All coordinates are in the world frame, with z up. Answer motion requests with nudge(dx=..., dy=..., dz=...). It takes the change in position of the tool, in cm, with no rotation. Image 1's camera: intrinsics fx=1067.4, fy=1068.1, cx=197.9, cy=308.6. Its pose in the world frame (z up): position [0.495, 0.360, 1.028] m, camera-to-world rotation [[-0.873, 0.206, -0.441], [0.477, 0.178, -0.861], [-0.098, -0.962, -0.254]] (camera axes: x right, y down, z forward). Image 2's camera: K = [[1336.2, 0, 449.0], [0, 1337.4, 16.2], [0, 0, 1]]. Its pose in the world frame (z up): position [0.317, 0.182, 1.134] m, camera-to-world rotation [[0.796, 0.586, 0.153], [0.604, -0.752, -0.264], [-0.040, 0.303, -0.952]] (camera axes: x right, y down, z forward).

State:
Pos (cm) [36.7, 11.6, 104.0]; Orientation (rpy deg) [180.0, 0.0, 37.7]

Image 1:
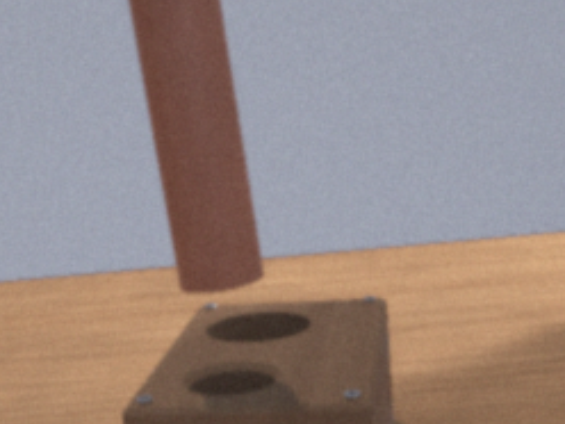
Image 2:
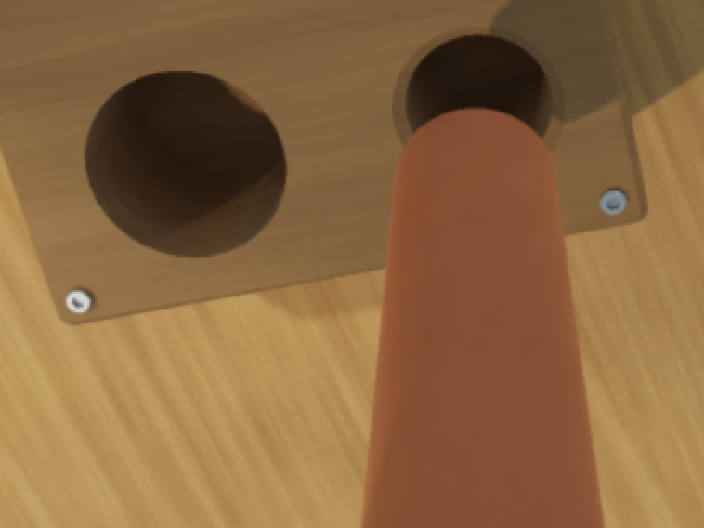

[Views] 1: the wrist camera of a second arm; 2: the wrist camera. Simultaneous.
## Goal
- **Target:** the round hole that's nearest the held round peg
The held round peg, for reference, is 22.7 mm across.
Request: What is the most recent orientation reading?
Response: [180.0, 0.0, 37.7]
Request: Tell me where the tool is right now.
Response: [36.7, 11.6, 104.0]
